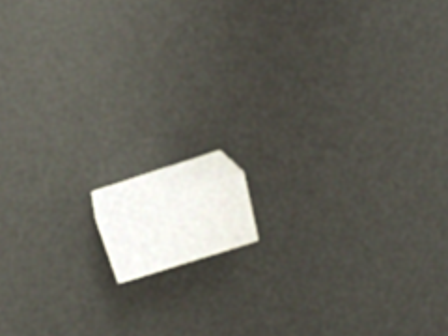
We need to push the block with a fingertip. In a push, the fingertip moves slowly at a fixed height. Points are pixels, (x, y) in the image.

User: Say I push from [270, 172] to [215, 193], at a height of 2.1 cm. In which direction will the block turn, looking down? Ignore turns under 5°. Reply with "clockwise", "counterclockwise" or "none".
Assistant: none
